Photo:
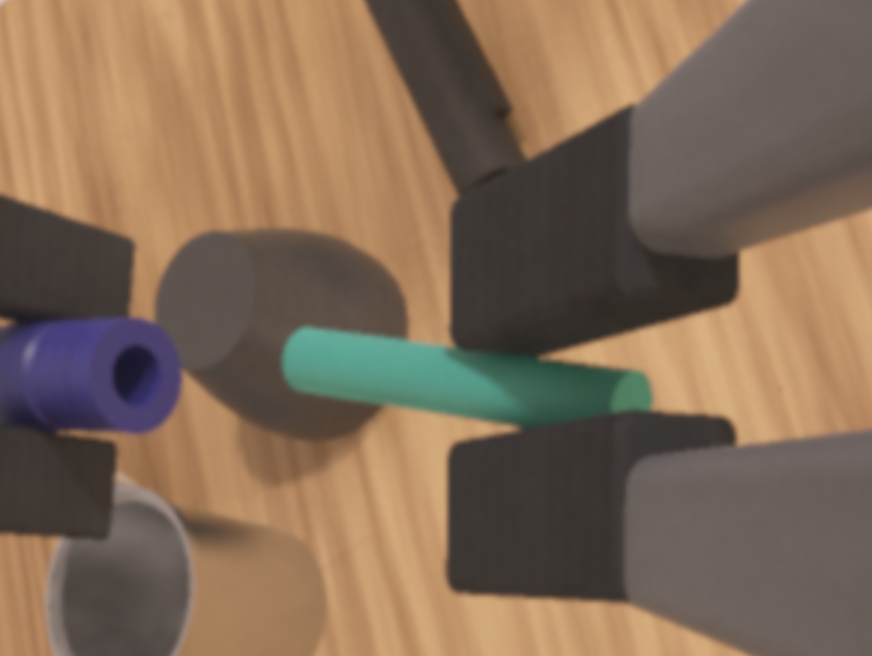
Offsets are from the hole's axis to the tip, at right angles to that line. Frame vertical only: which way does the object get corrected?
Toward the bottom
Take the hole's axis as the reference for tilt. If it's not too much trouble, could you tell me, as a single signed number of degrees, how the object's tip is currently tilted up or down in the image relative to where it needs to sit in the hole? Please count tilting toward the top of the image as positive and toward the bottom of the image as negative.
+7°
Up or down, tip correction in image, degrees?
Down 7°
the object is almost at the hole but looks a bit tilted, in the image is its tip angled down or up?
its tip is angled up.
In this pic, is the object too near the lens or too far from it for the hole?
Too near
